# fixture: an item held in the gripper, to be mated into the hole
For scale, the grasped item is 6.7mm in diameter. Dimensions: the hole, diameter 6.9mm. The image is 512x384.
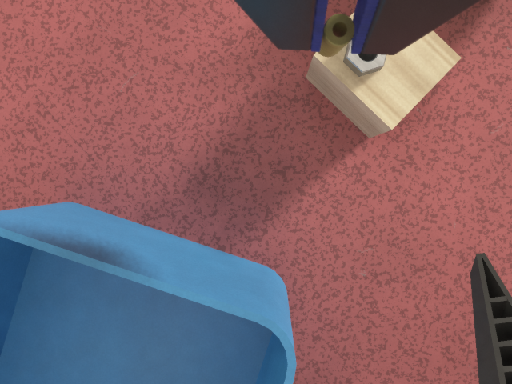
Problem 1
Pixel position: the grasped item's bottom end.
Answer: (328, 43)

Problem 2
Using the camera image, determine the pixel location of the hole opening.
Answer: (367, 50)

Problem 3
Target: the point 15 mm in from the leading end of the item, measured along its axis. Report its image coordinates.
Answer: (339, 29)

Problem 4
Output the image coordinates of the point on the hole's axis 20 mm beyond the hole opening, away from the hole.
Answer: (381, 33)

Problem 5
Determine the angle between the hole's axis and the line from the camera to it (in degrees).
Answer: 18 degrees

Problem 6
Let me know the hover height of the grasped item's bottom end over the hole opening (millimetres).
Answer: 47.1 mm

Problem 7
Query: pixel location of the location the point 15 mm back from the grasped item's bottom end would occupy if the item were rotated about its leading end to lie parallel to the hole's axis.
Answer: (336, 23)

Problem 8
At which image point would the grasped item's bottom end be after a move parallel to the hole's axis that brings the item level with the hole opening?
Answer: (312, 80)

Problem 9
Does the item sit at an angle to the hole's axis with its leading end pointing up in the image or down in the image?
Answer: Up

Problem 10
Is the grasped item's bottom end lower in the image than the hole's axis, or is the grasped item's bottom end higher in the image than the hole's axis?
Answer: Lower

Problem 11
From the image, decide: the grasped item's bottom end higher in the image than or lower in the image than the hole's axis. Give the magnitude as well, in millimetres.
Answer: Lower, 10.0 mm

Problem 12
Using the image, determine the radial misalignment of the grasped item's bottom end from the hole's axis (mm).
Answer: 21.4 mm
